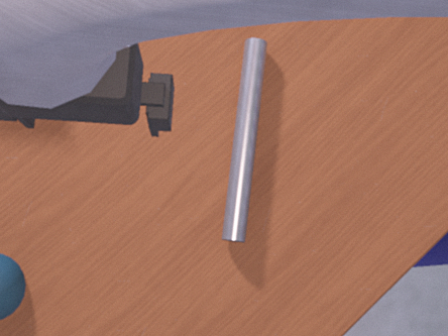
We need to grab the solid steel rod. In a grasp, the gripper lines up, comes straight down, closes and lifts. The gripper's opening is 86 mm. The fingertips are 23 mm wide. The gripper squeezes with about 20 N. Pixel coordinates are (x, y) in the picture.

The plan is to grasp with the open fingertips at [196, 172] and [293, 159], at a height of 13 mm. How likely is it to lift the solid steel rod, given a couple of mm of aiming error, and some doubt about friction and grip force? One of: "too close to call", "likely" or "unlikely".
too close to call
